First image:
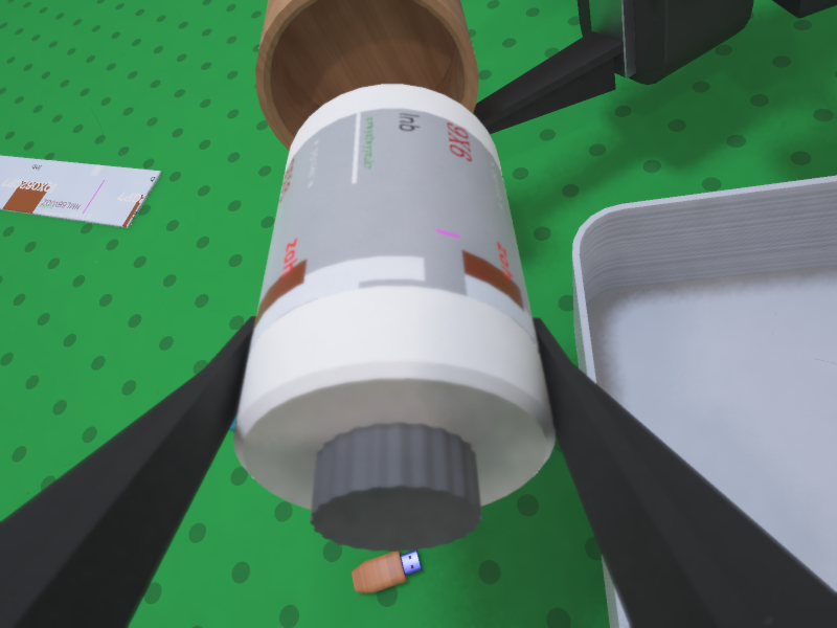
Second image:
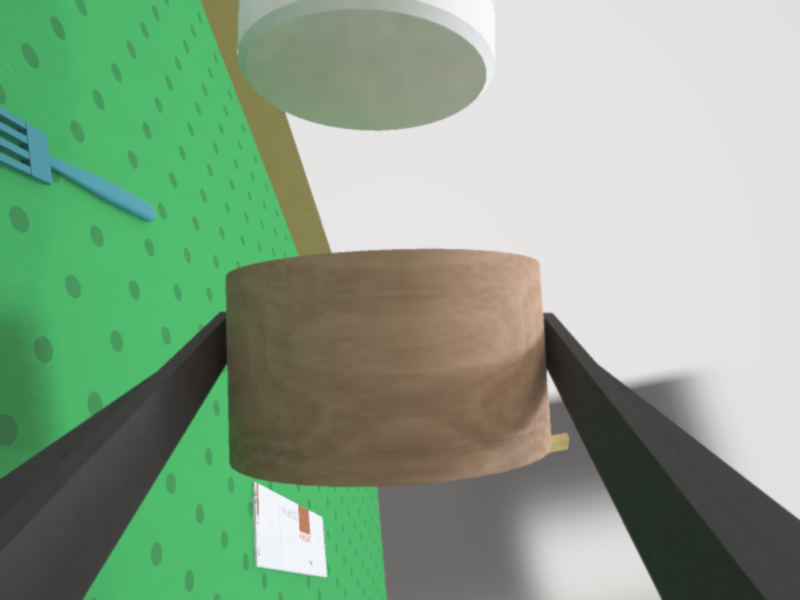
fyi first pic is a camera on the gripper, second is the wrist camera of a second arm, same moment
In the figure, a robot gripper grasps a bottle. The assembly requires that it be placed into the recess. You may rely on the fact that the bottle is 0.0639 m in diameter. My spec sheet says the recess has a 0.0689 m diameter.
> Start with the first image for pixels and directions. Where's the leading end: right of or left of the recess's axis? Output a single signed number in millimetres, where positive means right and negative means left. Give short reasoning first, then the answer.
Leading end at (394, 180), recess at (369, 94)
Gap along the axis ≈ 48.6 mm
Pushed straight in, it lands at (387, 93)
Its miss has a component of 18.7 px right
Scale that way ≈ 2.82 px/mm
Offset = 18.7 / 2.82 = 6.6 mm
Final answer: 6.6

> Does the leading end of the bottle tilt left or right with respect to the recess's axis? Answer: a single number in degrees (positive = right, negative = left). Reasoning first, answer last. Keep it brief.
Leading end at (394, 180)
50 mm back along its center line: (395, 303)
If it were straight, that would be at (403, 308)
The difference has a component of 8.3 px left
At about 4.02 px/mm, that's 8.3 / 4.02 = 2.1 mm
Its tail end leans asin(2.1 / 50) = 2° that way, so its leading end points right
Final answer: 2

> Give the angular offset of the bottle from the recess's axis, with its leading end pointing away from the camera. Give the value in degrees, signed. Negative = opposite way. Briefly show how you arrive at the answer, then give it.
If it were straight, the bottle would be seen about 39° from end-on
It's seen about 36° from end-on
Its tail end leans 39 - 36 = 3° towards the camera, so its leading end points away from the camera
Final answer: 3

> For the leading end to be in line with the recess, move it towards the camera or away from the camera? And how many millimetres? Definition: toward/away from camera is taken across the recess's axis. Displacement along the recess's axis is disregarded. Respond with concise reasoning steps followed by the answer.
The first image: leading end at (394, 180), recess at (369, 94)
The second image: leading end at (367, 82), recess at (384, 275)
Let g be the gap along the axis, d the offset away from the first image's camera, and s the offset to the right in the first image
s ≈ 6.6 mm
In the first image it looks 24.6 mm out along the axis: 0.51 g + 0.86 d - 0.03 s = 24.6
In the second image it looks 49.0 mm out along the axis: 0.99 g - 0.04 d + 0.12 s = 49.0
Solving: g = 48.7 mm, d = 0.0 mm
Final answer: 0.0 mm
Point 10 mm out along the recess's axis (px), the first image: (369, 110)
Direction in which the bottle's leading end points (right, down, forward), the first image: [-0.03, -0.76, 0.65]
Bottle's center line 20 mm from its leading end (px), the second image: (368, 8)
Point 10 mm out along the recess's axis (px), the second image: (382, 237)
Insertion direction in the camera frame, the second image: [0.04, 1.00, -0.08]
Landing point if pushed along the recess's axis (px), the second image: (375, 272)
